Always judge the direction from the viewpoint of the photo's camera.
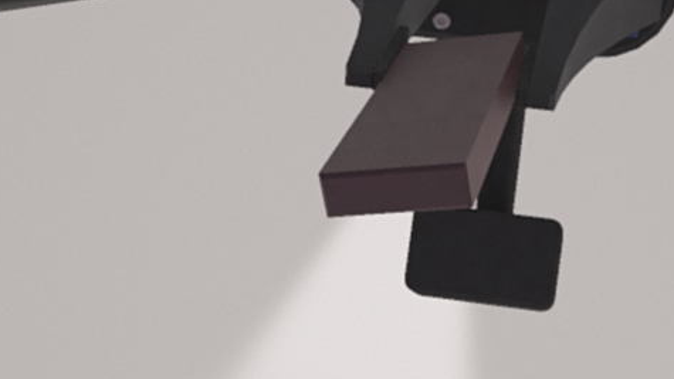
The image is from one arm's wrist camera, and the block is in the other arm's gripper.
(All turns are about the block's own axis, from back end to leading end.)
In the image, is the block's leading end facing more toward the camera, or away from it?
toward
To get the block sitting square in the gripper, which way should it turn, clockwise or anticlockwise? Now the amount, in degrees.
clockwise, 13°
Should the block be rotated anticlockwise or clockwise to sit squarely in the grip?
clockwise
